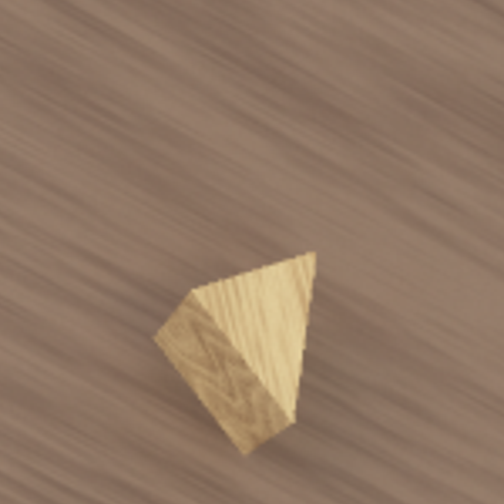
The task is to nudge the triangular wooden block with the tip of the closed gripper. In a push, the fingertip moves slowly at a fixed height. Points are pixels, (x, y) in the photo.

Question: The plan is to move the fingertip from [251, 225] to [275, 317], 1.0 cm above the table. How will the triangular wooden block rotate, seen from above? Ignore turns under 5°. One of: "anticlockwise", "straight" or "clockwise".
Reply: clockwise
